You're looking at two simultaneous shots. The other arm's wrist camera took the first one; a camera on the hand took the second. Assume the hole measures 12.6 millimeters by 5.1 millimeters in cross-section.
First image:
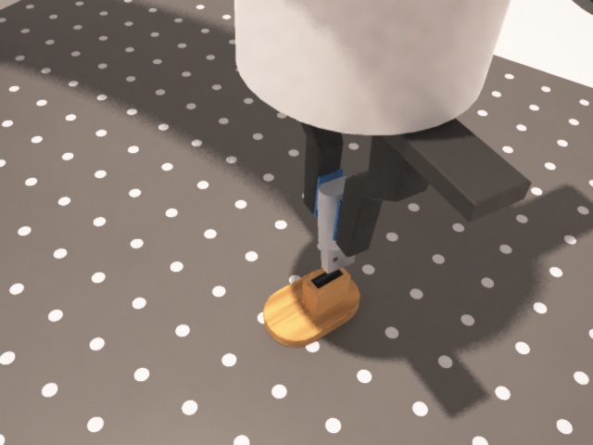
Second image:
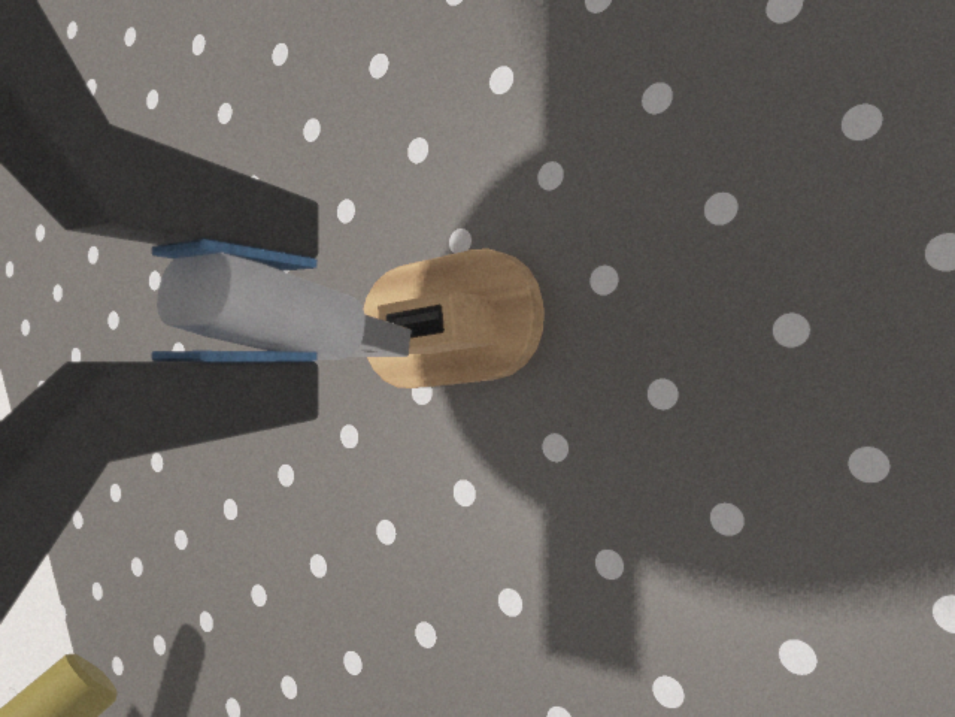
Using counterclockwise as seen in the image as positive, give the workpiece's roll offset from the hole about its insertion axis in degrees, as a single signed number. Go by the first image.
-6
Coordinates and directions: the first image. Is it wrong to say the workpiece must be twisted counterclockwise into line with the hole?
No
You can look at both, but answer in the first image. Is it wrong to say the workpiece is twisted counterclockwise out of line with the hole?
Yes
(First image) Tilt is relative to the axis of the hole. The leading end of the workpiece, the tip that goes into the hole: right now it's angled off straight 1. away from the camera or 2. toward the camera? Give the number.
2
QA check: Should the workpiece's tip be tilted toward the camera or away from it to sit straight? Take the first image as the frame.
The tip should be tilted 8° away from the camera.
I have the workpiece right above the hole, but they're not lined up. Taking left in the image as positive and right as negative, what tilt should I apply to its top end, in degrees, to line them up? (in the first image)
-6°
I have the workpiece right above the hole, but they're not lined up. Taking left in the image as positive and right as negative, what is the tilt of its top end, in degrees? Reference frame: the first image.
6°
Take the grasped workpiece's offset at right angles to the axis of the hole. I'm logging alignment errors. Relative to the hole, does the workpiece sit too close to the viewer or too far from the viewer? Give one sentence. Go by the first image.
It sits too close to the viewer.
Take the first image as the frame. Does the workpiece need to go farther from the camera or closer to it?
Farther from the camera, by 2.1 mm.
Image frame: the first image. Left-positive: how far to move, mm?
3.5 mm
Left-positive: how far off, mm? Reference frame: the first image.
-3.5 mm
